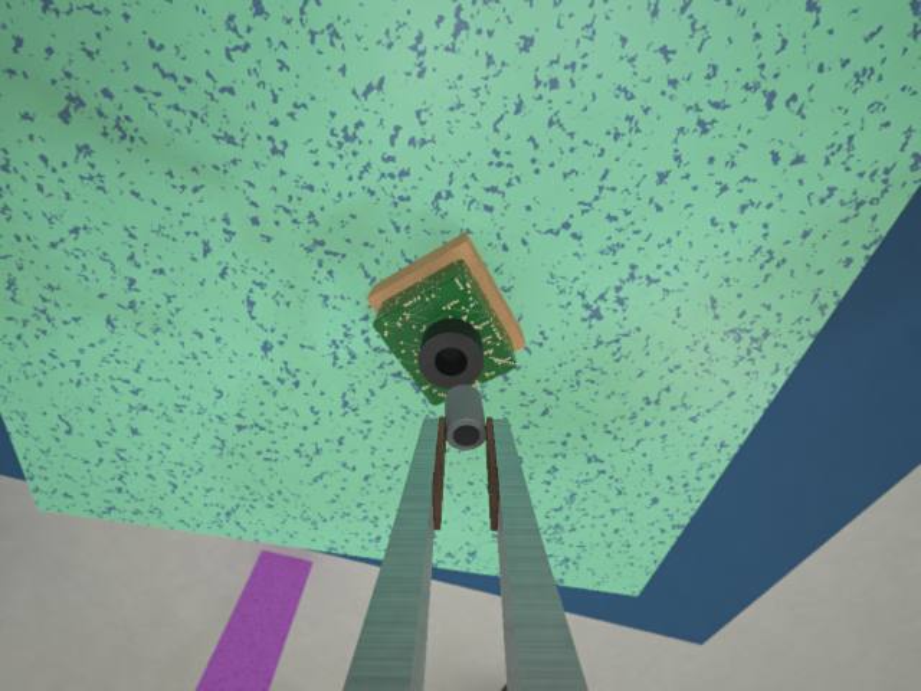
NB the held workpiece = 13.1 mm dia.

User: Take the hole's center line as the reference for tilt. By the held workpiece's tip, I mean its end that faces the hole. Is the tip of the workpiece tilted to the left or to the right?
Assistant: The tip is tilted to the left.
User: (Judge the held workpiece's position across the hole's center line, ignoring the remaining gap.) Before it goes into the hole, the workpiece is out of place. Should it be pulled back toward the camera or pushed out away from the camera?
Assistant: Pushed out
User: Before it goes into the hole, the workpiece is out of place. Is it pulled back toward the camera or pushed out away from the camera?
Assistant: Pulled back
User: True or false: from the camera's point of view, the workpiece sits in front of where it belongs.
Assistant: True
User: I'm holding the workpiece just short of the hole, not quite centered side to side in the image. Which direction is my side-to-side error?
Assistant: Rightward.
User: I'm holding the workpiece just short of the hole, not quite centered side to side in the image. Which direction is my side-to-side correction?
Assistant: Leftward.
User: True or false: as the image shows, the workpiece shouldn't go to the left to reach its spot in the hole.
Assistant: False
